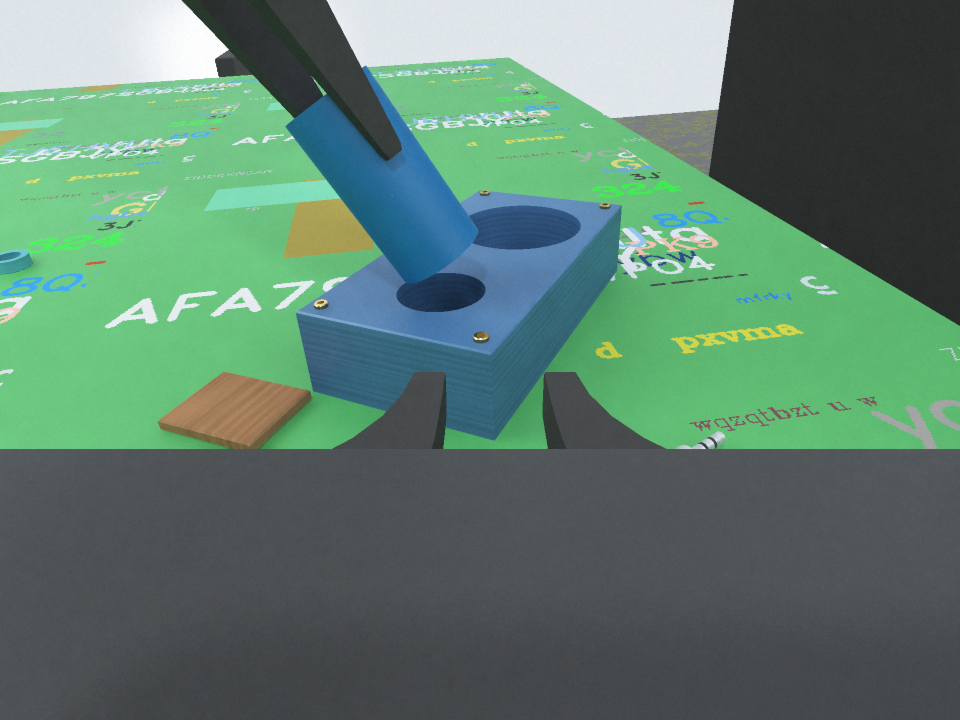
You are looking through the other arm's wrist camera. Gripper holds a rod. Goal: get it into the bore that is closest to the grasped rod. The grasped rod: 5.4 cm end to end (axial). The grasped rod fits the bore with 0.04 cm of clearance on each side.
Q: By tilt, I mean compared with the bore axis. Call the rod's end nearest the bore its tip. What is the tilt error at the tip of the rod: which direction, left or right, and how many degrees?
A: Right, 31°

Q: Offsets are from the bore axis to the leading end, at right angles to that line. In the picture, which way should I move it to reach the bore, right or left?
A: left

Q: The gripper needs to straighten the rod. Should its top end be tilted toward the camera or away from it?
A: toward
